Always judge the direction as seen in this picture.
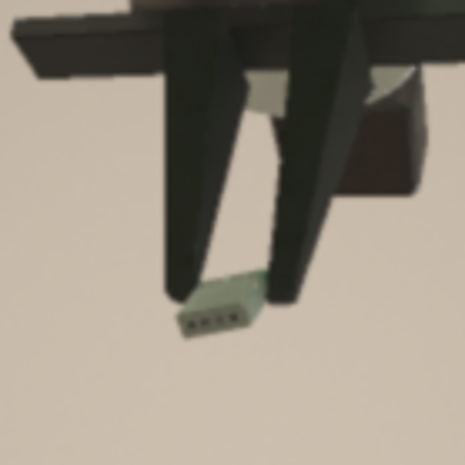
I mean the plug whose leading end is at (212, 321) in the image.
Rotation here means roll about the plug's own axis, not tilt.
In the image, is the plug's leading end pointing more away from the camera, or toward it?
toward

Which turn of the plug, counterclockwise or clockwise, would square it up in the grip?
clockwise

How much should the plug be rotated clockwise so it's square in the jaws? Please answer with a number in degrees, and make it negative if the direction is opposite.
13
